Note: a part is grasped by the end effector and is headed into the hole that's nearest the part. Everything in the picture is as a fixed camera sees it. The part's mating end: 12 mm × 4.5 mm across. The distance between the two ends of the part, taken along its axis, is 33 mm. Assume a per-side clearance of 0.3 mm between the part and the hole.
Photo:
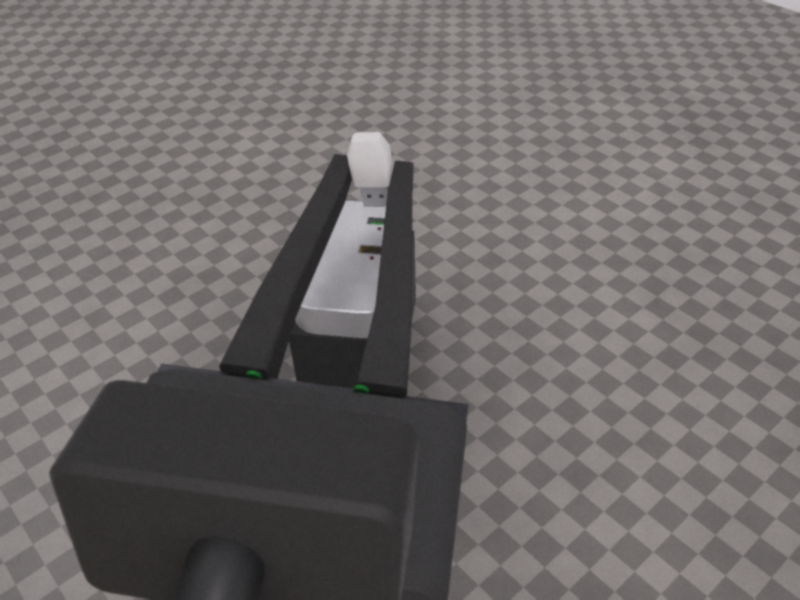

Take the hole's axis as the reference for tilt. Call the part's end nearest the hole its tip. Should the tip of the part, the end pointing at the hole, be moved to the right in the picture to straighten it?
No

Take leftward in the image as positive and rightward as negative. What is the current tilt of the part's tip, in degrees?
-6°

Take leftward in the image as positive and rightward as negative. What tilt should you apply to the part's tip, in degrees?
6°

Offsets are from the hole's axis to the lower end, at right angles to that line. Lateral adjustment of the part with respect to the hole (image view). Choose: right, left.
Right
